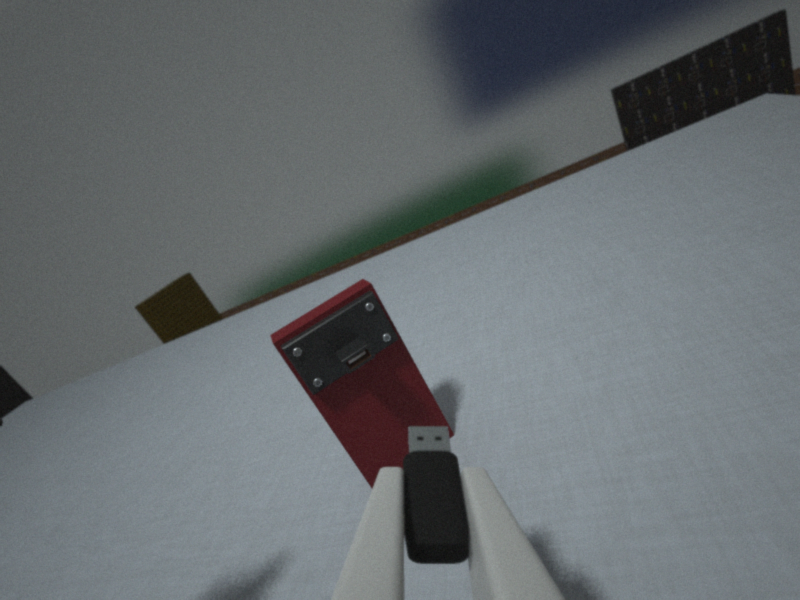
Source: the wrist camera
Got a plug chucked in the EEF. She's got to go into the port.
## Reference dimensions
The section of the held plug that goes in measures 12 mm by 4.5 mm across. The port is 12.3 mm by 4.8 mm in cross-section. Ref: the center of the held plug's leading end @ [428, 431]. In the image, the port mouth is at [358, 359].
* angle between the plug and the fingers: 0.0°

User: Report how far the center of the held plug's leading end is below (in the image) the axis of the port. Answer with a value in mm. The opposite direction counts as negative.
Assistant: -4.7

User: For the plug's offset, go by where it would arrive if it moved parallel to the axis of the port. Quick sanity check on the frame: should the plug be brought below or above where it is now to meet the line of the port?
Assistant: Below
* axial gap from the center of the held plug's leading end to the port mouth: 84.1 mm

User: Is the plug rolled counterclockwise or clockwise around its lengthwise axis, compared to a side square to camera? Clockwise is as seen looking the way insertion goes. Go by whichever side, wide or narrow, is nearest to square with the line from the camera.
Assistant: clockwise

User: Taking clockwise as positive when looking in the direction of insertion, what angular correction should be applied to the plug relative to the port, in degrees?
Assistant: -25.9°

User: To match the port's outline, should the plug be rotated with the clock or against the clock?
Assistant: against

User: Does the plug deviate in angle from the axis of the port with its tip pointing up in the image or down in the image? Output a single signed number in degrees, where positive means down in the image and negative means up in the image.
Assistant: -10.8

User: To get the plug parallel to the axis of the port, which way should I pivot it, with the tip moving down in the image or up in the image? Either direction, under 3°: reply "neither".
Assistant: down
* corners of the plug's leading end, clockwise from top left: [408, 425], [447, 425], [447, 437], [408, 437]
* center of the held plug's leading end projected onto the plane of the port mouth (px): [356, 350]

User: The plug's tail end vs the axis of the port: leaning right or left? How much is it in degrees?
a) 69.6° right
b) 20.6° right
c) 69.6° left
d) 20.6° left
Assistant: d

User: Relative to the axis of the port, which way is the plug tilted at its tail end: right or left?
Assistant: left
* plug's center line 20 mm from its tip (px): [432, 481]
